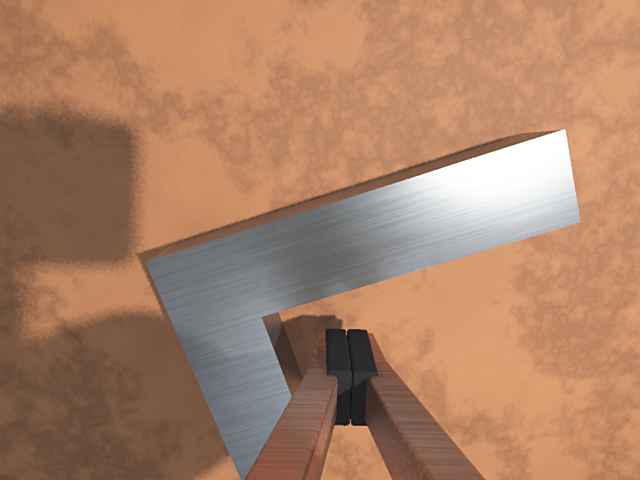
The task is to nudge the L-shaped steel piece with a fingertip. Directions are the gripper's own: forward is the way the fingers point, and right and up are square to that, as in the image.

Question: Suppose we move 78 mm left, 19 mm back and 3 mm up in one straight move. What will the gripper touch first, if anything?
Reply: The L-shaped steel piece

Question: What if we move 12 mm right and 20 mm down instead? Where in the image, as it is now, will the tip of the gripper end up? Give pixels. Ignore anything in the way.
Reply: (376, 401)
